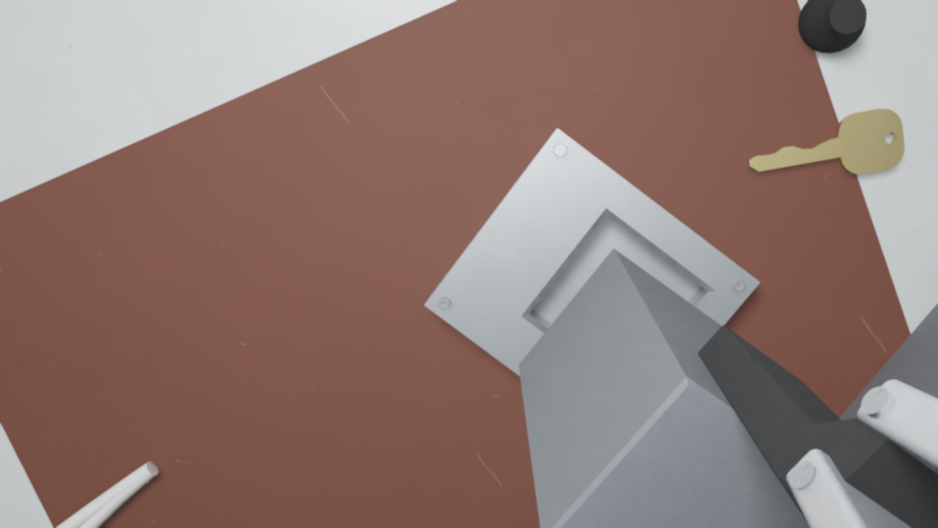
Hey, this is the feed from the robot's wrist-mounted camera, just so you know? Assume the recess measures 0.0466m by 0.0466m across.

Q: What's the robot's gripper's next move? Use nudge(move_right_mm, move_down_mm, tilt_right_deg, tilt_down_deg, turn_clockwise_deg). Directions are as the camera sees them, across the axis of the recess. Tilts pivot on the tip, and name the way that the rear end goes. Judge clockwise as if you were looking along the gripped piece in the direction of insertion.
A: nudge(4.5, 1.5, -5, -9, 0)
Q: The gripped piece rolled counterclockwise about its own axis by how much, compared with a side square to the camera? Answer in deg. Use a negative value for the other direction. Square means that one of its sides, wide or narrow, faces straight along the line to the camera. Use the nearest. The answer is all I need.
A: 29
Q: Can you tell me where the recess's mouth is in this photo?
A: [617, 304]
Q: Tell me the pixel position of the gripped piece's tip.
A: [624, 347]
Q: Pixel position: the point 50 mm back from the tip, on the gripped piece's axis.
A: [663, 438]
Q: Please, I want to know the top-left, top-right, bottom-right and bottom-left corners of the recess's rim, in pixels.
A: [607, 215], [709, 292], [628, 389], [528, 315]
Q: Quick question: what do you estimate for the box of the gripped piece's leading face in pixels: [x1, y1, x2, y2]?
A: [522, 251, 726, 436]
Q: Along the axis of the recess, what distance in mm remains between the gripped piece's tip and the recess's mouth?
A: Unclear from nearly end-on: roughly 50 to 81 mm. A side view would settle it.
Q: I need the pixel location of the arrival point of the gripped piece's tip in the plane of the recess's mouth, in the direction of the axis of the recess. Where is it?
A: [605, 300]
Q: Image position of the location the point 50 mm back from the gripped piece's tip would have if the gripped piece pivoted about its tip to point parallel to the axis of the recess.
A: [647, 407]
